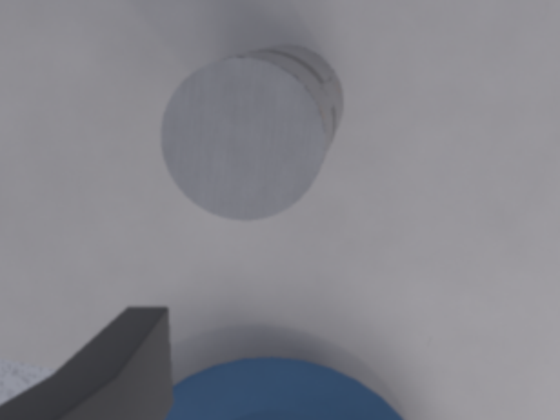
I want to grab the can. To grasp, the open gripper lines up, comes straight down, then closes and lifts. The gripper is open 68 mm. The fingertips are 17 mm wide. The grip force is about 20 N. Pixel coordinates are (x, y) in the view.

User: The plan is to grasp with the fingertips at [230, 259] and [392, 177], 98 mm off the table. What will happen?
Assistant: The fingers miss it, and close on air.
